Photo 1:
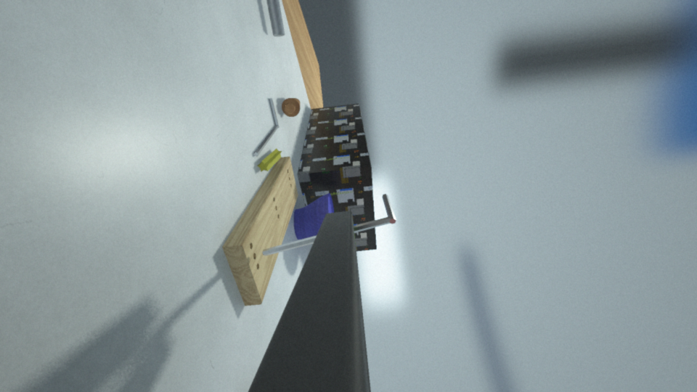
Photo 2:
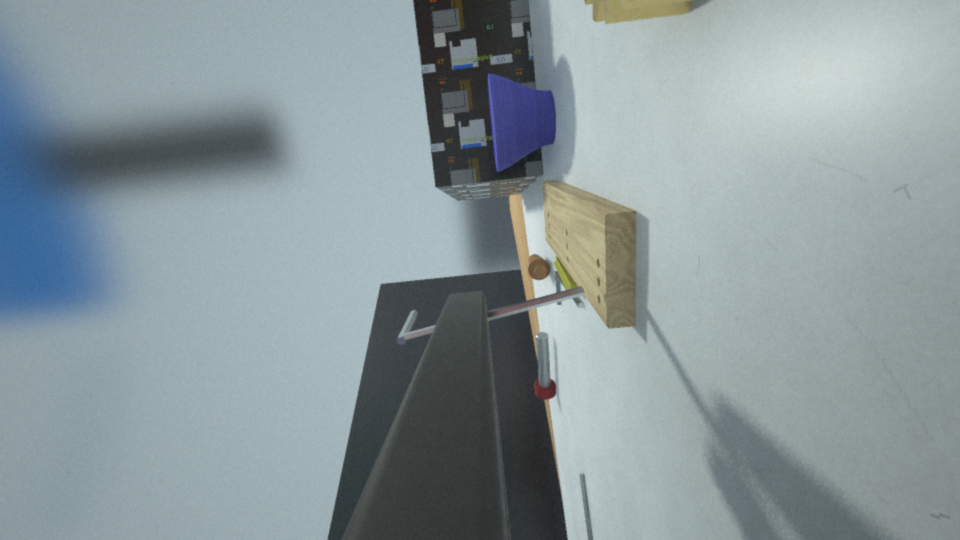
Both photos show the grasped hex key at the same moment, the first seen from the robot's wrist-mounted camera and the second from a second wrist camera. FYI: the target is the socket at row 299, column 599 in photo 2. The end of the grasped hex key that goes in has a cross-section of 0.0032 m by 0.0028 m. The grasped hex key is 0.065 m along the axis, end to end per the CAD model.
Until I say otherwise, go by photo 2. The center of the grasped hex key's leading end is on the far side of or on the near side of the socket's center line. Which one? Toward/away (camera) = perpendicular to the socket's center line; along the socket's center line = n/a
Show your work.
Photo 2: tip at [583, 290], socket at [599, 299]
Photo 1: tip at [263, 252], socket at [251, 245]
Let g be the gap along the axis, d the offset away from photo 2's camera, and s the offset downward in photo 2
s ≈ -3.5 mm
In photo 2 it looks 4.5 mm out along the axis: 0.97 g + 0.25 d = 4.5
In photo 1 it looks 3.9 mm across the axis (down is positive): -0.85 d - 0.53 s = 3.9
Solving: g = 5.3 mm, d = -2.4 mm
Final answer: near side
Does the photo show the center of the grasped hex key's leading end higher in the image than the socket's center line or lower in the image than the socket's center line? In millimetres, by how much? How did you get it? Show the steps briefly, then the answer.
Tip at [583, 290], socket at [599, 299]
Gap along the axis ≈ 5.3 mm
Pushed straight in, it lands at [599, 288]
Its miss has a component of 10.6 px toward the top of the picture
Scale that way ≈ 3.05 px/mm
Offset = 10.6 / 3.05 = 3.5 mm
Final answer: 3.5 mm higher
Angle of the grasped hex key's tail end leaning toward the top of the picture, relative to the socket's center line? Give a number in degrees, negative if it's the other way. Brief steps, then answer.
Tip at [583, 290]
50 mm back along its center line: [438, 329]
If it were straight, that would be at [432, 305]
The difference has a component of 24.2 px toward the bottom of the picture
At about 2.99 px/mm, that's 24.2 / 2.99 = 8.1 mm
Its tail end leans asin(8.1 / 50) = 9° that way, so its tip points toward the top of the picture
Final answer: -9
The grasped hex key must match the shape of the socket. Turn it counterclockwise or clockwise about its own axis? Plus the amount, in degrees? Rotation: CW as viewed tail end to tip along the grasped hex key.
Can't tell exactly from this view: probably between 16° clockwise and 23° counterclockwise. I'd look again from closer, or from another side.
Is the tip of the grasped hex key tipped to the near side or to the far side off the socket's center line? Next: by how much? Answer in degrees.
5° to the near side
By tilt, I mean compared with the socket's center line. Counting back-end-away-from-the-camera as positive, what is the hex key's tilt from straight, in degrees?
5 degrees
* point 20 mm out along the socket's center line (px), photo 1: [292, 241]
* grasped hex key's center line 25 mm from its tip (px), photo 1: [312, 240]
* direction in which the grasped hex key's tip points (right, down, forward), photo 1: [-0.96, 0.27, 0.11]
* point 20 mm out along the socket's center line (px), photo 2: [538, 305]
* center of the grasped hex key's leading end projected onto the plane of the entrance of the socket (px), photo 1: [253, 253]
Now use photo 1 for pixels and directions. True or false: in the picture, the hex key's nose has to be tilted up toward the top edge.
True
